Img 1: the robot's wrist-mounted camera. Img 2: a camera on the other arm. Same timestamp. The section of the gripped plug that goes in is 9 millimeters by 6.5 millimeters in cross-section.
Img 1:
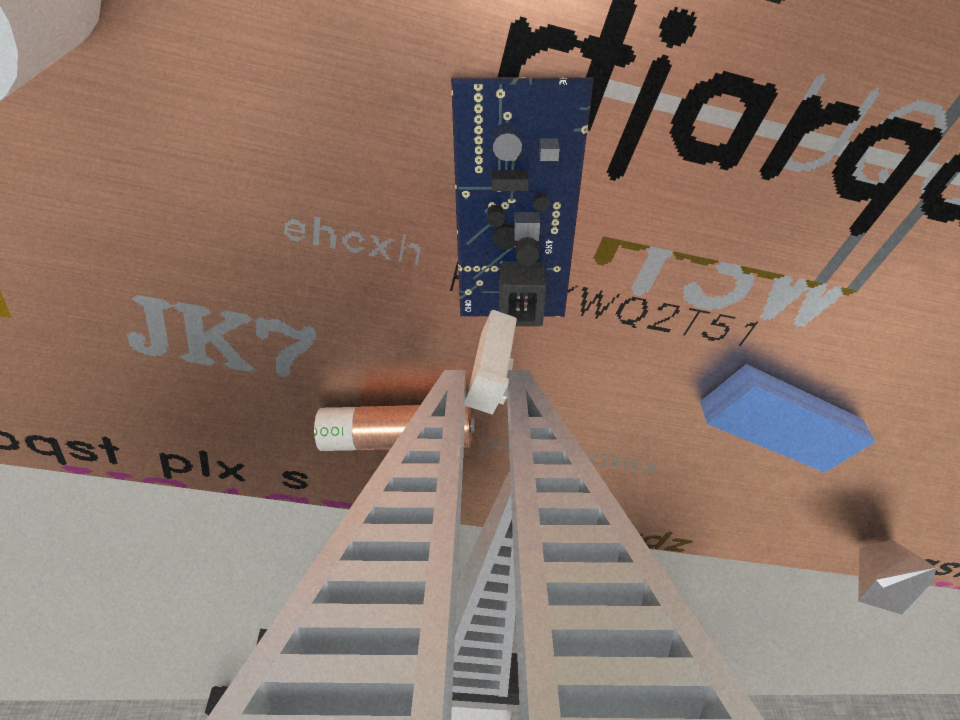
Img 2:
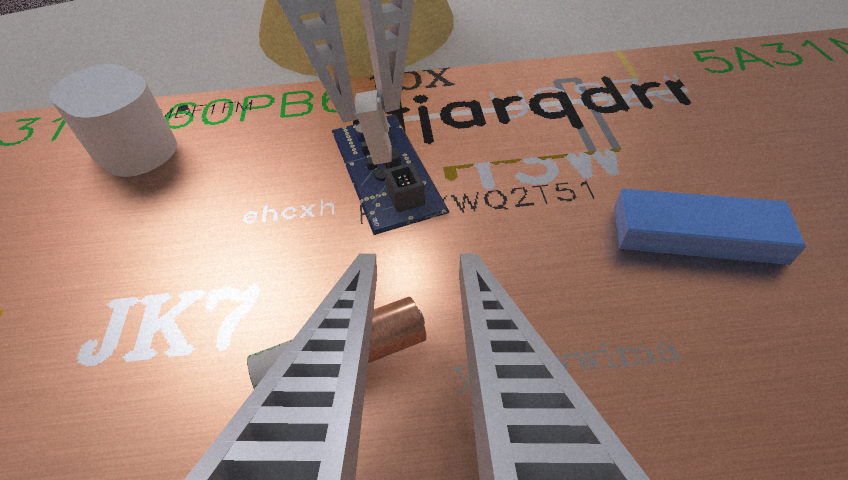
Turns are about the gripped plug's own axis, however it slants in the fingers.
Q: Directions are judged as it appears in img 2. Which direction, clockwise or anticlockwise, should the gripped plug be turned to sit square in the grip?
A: anticlockwise
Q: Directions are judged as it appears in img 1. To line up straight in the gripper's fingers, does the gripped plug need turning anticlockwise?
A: yes
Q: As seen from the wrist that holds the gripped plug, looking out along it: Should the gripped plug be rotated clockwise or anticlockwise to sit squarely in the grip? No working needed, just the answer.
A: anticlockwise
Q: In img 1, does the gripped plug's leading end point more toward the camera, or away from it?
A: away
